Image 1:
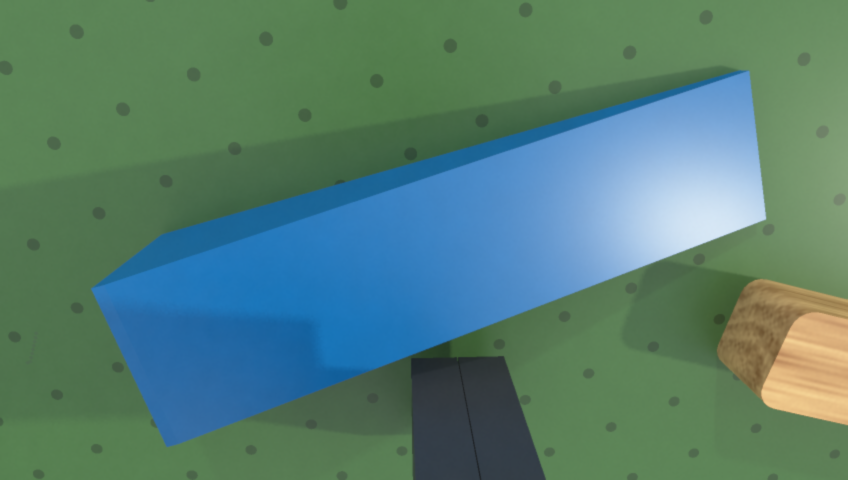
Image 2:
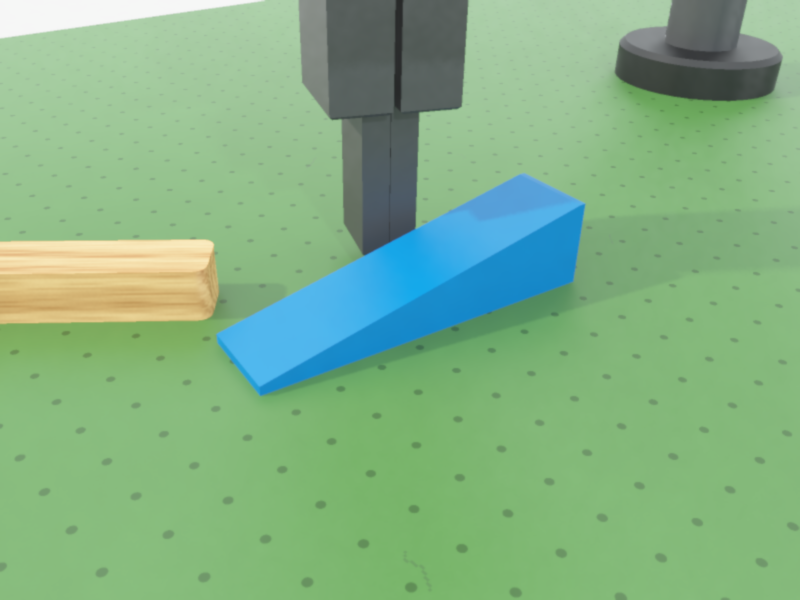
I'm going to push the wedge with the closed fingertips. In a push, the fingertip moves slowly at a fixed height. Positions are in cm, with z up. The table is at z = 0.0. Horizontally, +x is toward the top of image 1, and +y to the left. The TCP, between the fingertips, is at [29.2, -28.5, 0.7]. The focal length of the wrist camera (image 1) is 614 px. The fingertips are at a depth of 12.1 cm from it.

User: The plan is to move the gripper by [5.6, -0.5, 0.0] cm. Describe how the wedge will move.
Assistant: It slides, and turns counterclockwise by about 45° (seen from above).

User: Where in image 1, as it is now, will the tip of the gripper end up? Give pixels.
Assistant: [490, 120]

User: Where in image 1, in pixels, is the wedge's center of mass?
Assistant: [388, 261]
